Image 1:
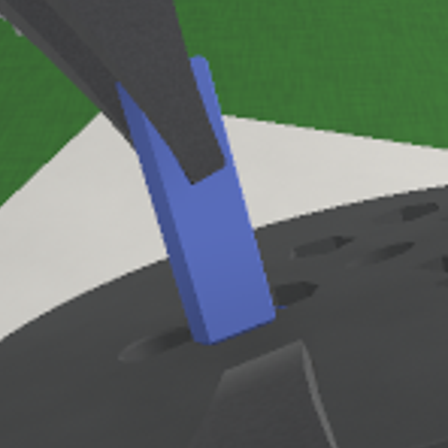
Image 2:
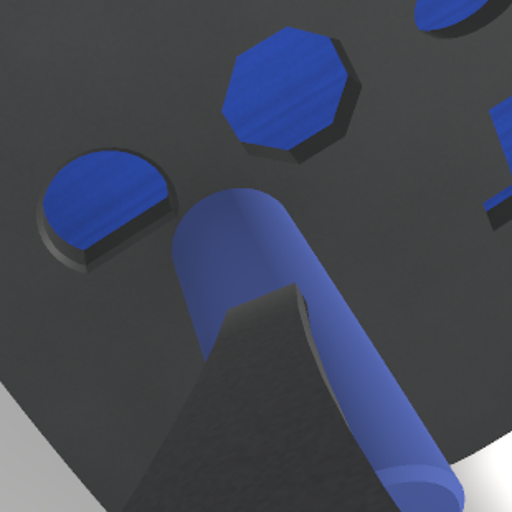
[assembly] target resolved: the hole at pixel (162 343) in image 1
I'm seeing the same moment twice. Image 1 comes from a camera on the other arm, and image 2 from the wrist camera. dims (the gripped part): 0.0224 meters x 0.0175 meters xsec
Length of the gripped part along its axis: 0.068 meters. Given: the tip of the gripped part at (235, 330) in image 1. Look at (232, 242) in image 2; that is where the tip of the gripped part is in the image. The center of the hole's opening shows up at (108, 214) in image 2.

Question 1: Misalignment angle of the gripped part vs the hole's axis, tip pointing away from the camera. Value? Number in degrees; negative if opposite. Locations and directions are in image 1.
0
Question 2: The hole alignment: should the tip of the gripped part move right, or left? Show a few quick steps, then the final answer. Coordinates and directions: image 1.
Tip at (235, 330), hole at (162, 343)
Gap along the axis ≈ 1.1 mm
Pushed straight in, it lands at (236, 333)
Its miss has a component of 74.0 px right
Scale that way ≈ 3.76 px/mm
Offset = 74.0 / 3.76 = 19.7 mm
So: left
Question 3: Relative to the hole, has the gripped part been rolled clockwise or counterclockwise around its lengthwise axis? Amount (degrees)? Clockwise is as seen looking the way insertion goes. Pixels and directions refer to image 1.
clockwise, 4°
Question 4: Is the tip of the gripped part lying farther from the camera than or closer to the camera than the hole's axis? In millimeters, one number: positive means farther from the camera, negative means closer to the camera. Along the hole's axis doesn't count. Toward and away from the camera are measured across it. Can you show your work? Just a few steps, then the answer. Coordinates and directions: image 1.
Image 1: tip at (235, 330), hole at (162, 343)
Image 2: tip at (232, 242), hole at (108, 214)
Let g be the gap along the axis, d the offset away from image 1's camera, and s the offset to the right in image 1
s ≈ 19.7 mm
In image 1 it looks -2.5 mm out along the axis: 0.96 g + 0.28 d - 0.01 s = -2.5
In image 2 it looks 8.6 mm out along the axis: 0.45 g - 0.88 d - 0.11 s = 8.6
Solving: g = 1.0 mm, d = -11.7 mm
So: -11.7
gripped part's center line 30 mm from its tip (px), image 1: (203, 219)
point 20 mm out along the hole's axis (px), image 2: (118, 275)
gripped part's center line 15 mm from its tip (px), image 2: (253, 286)
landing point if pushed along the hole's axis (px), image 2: (231, 239)
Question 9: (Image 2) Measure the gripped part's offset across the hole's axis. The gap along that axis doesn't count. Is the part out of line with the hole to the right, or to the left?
right
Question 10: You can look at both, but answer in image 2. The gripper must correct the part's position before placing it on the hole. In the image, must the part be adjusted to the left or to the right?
To the left
